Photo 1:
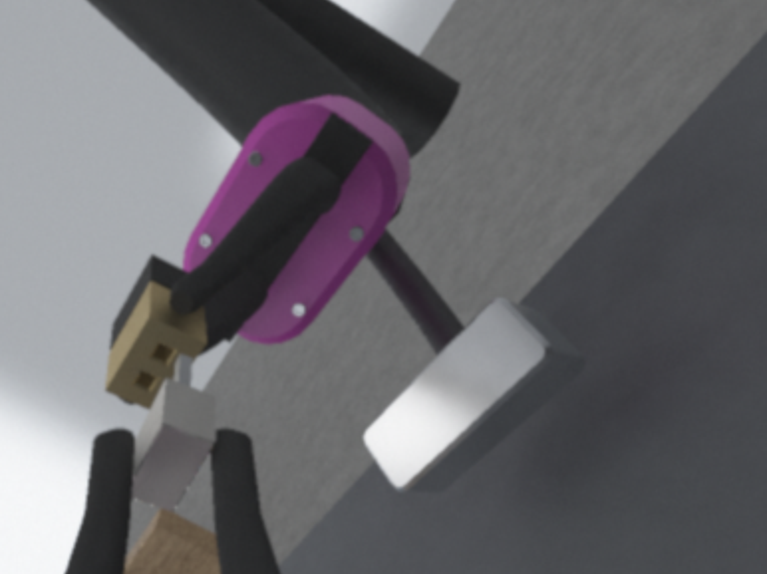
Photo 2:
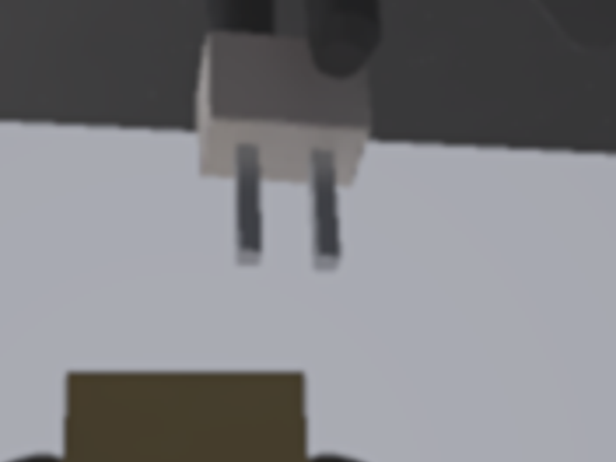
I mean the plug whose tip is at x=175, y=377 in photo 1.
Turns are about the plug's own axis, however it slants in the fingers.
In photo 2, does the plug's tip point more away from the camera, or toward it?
Toward

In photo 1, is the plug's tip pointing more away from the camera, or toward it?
Away

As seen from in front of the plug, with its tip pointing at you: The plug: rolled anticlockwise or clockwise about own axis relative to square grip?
Anticlockwise

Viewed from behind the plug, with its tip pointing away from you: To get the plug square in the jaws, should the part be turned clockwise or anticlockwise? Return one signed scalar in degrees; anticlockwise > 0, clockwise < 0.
23

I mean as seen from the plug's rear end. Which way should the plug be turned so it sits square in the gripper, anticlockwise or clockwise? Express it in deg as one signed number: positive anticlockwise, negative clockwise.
23
